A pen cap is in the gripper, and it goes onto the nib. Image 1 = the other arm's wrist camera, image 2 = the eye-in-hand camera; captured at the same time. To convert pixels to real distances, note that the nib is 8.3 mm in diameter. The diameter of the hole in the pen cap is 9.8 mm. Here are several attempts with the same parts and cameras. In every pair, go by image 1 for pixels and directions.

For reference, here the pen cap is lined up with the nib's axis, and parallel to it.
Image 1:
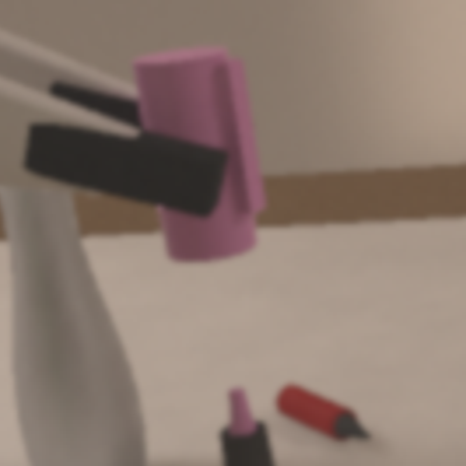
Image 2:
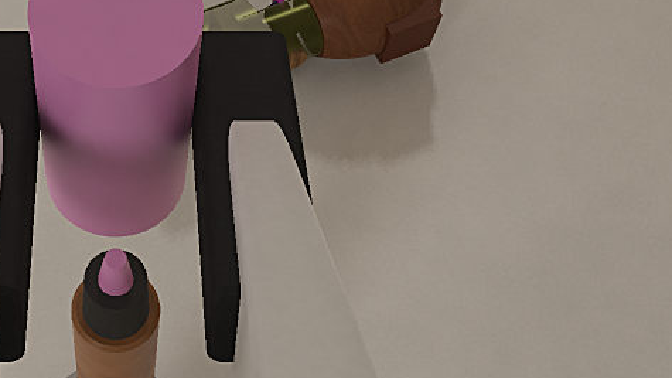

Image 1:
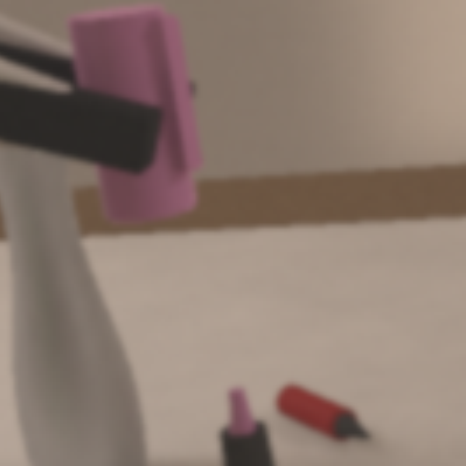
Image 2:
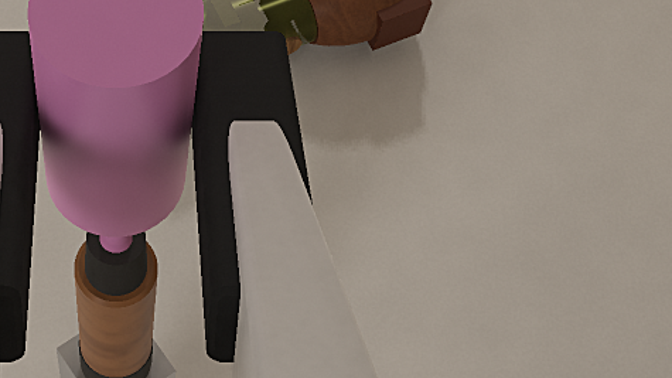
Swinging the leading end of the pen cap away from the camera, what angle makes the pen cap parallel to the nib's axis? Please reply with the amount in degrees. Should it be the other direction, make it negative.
0
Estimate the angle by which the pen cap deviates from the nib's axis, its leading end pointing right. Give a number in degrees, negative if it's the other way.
0
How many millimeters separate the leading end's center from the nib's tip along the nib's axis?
29.1 mm

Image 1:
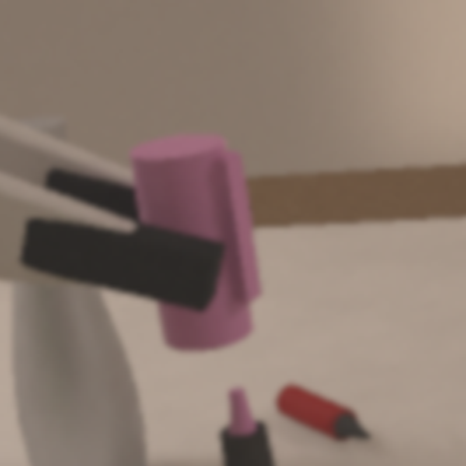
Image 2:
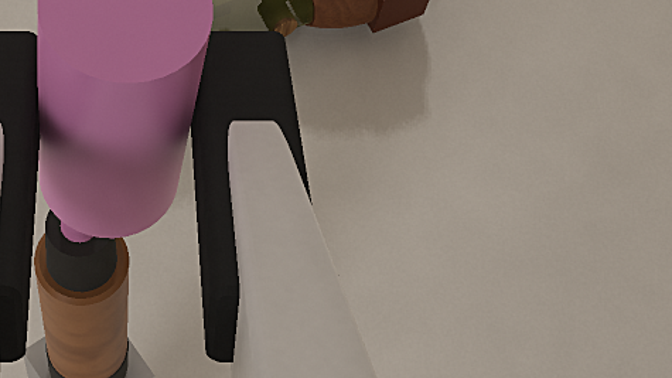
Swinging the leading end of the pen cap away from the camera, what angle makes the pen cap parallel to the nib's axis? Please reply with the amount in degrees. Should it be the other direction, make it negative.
-3
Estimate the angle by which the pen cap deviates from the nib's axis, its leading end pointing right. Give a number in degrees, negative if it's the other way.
0
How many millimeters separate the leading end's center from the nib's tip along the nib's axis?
10.2 mm

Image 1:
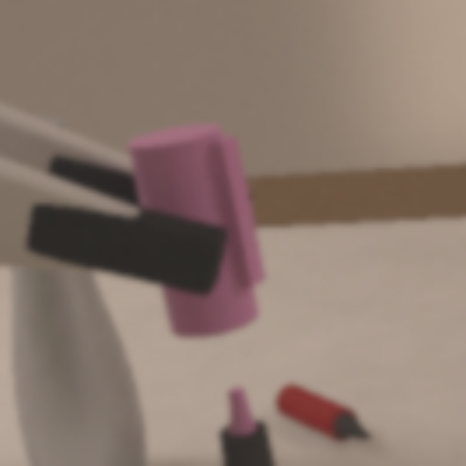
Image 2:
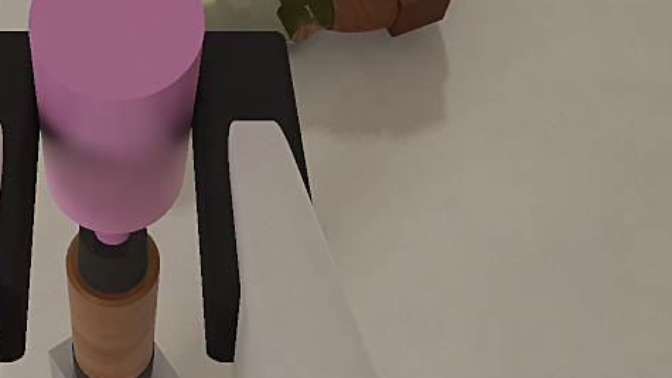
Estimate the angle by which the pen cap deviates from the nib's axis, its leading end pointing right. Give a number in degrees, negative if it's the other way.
3
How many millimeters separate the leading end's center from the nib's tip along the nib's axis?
11.1 mm

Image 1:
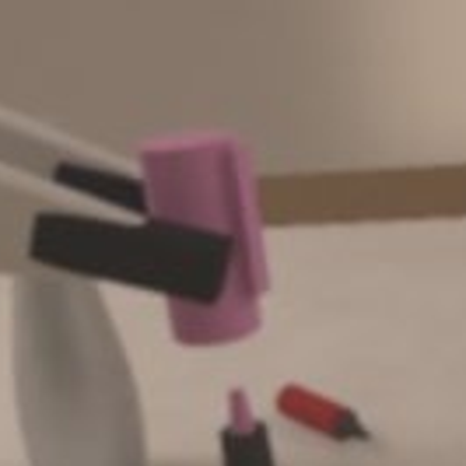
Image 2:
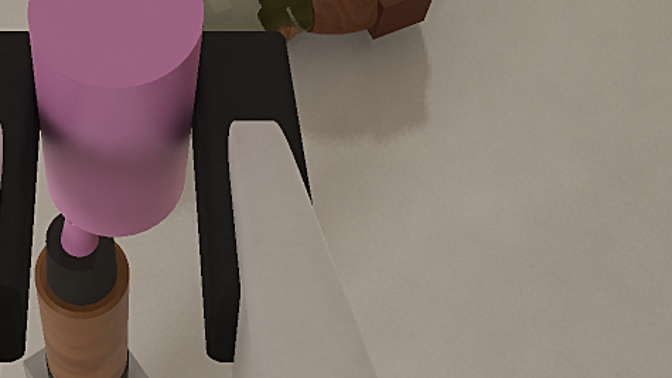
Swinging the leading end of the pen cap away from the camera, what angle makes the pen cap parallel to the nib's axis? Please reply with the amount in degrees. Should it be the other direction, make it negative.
0
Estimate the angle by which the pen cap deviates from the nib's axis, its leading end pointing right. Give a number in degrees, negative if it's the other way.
0
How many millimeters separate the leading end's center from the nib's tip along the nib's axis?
10.9 mm
